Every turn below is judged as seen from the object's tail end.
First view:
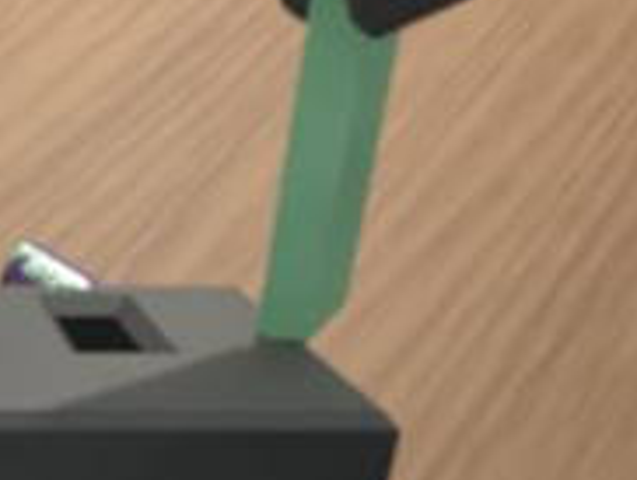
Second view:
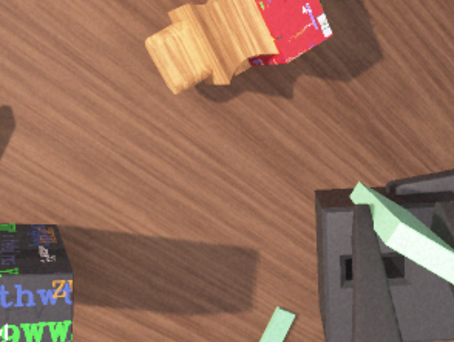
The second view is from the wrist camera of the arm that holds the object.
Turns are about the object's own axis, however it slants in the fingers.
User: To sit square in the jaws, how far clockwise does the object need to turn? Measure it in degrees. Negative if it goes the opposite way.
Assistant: -31.4
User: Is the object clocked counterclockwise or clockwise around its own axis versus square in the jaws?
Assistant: Clockwise
